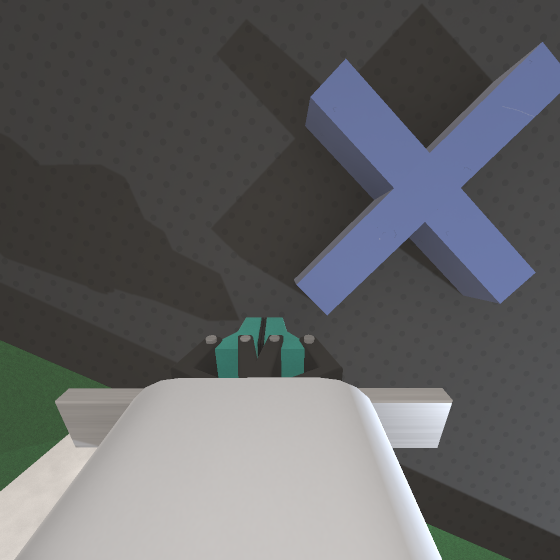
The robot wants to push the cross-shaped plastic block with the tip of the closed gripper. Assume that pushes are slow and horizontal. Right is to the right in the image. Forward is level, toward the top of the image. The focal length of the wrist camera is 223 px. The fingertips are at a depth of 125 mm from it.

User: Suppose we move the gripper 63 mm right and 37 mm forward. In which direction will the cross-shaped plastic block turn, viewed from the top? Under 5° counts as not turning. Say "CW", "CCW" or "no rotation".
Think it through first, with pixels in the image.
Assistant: The push goes from [264, 335] to [380, 270].
In the image, it goes mostly right.
The center of mass is at [413, 194]. Projected to the push's height, it's at [417, 192].
The push's line passes below the center of mass.
Pushing right, below the center of mass, turns it counterclockwise.
Answer: CCW
